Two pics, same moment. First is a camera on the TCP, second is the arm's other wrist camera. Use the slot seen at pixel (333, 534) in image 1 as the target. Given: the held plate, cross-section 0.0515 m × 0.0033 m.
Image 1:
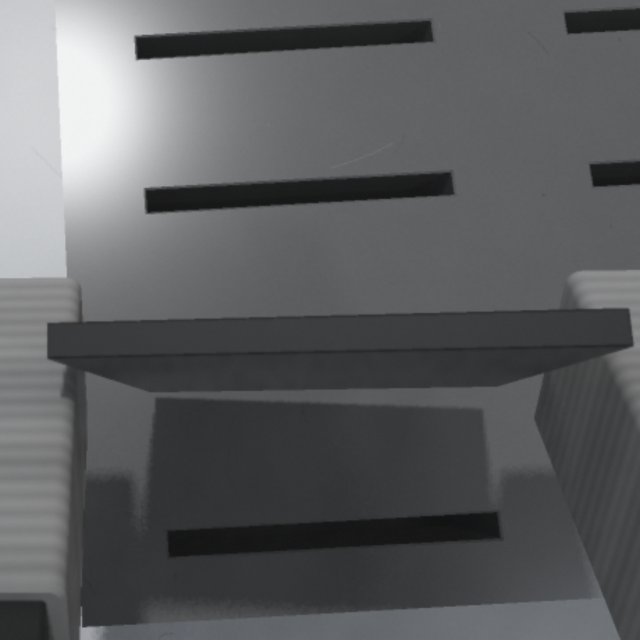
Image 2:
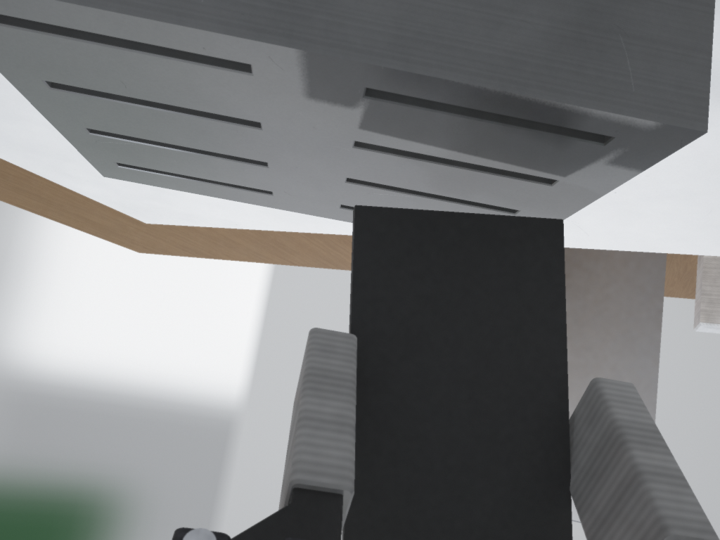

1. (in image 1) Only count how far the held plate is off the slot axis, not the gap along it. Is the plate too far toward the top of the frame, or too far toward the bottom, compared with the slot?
Too far toward the top
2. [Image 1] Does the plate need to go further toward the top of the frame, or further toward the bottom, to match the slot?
Further toward the bottom
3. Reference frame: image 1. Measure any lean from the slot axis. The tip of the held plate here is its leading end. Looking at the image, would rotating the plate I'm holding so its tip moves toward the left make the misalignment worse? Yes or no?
No
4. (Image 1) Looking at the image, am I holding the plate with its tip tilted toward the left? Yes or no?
No
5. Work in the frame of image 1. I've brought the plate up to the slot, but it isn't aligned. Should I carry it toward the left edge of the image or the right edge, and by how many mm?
The right edge, 3.2 mm
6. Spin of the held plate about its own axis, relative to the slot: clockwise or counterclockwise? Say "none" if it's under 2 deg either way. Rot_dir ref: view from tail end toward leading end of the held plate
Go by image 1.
clockwise
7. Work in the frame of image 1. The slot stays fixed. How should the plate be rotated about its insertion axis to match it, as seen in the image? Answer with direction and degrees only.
counterclockwise 3 degrees
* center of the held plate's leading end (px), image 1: x=319, y=378
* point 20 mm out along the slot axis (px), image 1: x=356, y=545
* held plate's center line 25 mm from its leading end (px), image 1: x=321, y=368
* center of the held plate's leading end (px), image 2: x=459, y=213
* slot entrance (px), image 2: x=488, y=117
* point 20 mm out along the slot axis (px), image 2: x=476, y=208
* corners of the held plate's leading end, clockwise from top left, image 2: x=355, y=204, x=563, y=219, x=557, y=222, x=353, y=208
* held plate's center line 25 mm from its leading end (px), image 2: x=459, y=316
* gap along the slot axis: 14.0 mm
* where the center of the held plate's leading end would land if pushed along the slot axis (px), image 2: x=467, y=159
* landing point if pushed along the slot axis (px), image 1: x=306, y=382
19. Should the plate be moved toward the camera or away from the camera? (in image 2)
toward the camera
